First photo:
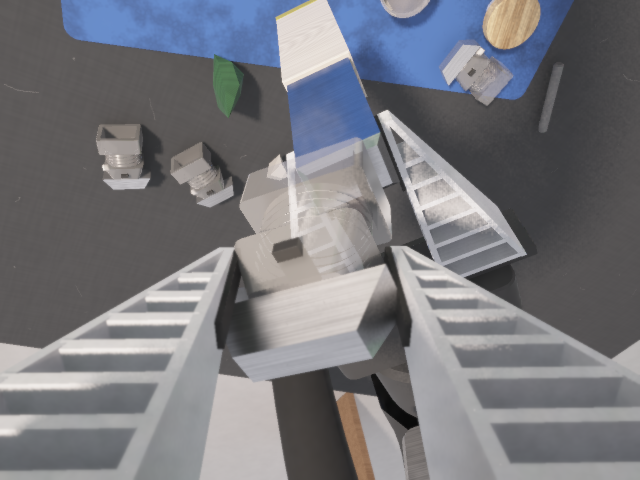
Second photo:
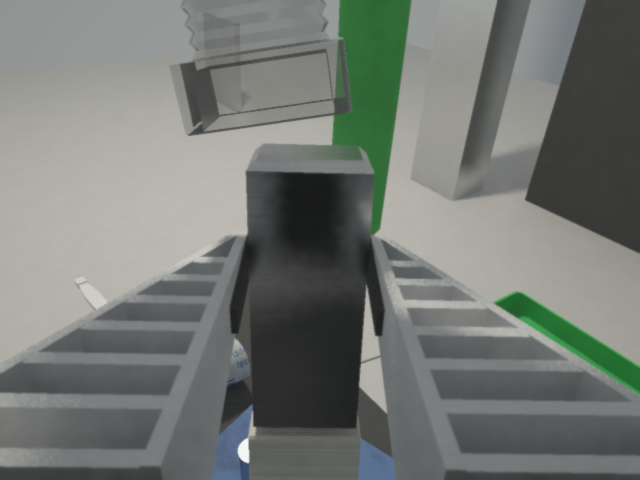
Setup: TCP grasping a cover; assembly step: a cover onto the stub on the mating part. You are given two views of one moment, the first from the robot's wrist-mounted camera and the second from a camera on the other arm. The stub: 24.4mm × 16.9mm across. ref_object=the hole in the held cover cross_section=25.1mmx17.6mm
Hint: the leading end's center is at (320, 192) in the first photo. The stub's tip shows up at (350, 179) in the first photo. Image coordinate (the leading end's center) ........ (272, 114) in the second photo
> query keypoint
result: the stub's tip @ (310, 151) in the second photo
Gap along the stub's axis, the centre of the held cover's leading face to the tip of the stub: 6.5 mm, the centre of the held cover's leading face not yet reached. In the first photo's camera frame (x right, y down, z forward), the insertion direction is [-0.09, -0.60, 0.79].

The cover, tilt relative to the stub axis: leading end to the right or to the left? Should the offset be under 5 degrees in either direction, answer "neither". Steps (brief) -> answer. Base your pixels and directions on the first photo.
Leading end at (320, 192)
50 mm back along its center line: (302, 347)
If it were straight, that would be at (345, 336)
The difference has a component of 44.5 px to the left
At about 5.39 px/mm, that's 44.5 / 5.39 = 8.3 mm
Its tail end leans asin(8.3 / 50) = 10° that way, so its leading end points to the right
Final answer: right
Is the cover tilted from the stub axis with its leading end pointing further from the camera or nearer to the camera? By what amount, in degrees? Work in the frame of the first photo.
nearer, 2 degrees
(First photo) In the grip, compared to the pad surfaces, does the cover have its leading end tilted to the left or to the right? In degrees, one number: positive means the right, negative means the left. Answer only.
5
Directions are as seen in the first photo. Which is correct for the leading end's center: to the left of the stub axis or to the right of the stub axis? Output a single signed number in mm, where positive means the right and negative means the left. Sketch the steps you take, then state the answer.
Leading end at (320, 192), stub at (350, 179)
Gap along the axis ≈ 6.5 mm
Pushed straight on, it lands at (317, 179)
Its miss has a component of 31.5 px to the left
Scale that way ≈ 3.69 px/mm
Offset = 31.5 / 3.69 = 8.5 mm
Final answer: -8.5
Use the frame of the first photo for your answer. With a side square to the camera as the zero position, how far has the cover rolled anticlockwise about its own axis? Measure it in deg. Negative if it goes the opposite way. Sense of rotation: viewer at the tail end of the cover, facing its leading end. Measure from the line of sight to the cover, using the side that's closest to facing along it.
29
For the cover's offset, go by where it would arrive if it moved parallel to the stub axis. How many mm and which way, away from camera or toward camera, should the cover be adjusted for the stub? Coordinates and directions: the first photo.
2.2 mm away from the camera.
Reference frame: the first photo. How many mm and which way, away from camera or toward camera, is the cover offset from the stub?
2.2 mm toward the camera.
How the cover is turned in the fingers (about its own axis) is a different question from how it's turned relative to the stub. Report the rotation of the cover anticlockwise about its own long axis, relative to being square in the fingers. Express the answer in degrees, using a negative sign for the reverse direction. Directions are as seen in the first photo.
23
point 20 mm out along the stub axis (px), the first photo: (361, 221)
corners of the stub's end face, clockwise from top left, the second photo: (263, 143), (358, 145), (363, 160), (257, 158)
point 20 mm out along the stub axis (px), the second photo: (312, 46)
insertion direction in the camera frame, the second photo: [-0.03, 0.92, 0.39]
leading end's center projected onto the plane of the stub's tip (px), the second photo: (272, 146)
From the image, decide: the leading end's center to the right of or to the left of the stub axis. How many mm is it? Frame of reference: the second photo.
left, 7.8 mm
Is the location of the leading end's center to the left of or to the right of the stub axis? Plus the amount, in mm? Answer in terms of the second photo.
left, 7.8 mm
